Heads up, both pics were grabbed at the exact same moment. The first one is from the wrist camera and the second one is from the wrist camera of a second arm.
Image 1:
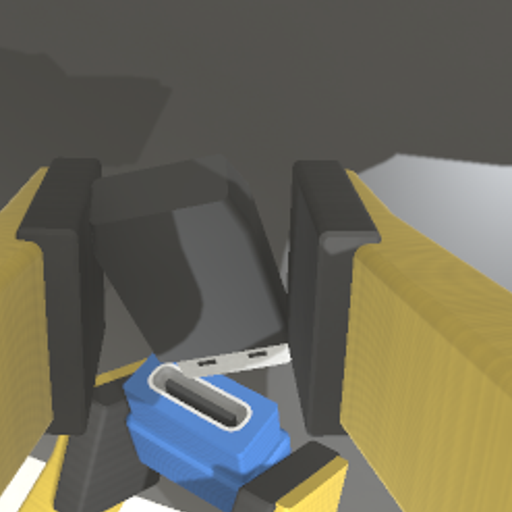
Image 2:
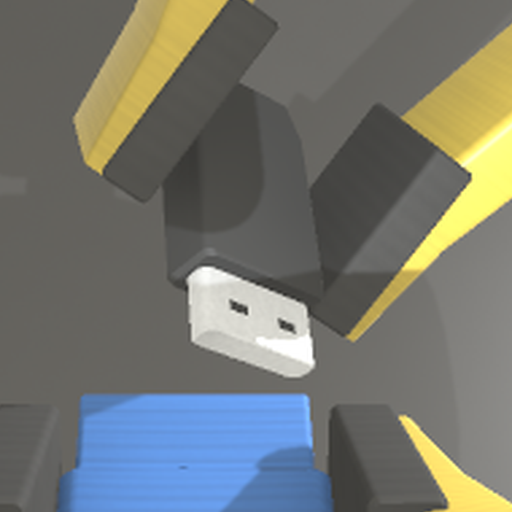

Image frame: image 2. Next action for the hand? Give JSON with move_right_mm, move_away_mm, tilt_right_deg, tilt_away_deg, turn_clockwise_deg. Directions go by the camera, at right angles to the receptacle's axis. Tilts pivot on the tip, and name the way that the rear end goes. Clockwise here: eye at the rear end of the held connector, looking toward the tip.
{"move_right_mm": -7.1, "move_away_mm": -3.1, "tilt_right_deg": 3, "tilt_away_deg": 10, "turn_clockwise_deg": 37}

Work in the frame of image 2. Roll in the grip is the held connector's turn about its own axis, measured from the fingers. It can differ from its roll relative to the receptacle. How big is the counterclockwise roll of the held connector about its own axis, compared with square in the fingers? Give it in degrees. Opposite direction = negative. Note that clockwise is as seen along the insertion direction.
2
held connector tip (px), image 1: (237, 360)
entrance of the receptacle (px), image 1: (198, 396)
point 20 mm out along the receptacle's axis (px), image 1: (182, 322)
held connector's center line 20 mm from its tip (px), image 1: (203, 288)
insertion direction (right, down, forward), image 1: [0.11, 0.80, 0.59]
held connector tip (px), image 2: (254, 355)
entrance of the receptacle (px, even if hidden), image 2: (194, 426)
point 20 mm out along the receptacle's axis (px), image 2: (193, 293)
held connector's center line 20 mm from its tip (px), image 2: (240, 220)
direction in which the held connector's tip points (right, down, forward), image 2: [0.05, 0.82, -0.56]
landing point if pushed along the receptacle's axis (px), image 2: (259, 440)
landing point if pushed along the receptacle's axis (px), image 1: (244, 404)

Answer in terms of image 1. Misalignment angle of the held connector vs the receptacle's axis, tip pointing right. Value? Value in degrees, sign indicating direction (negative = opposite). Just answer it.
9

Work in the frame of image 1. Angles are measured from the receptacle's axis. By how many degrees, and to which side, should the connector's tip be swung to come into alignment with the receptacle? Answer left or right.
9 degrees, left

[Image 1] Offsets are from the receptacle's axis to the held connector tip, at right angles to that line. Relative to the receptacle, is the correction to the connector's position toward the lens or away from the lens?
Away from the lens

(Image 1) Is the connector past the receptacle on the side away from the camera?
No
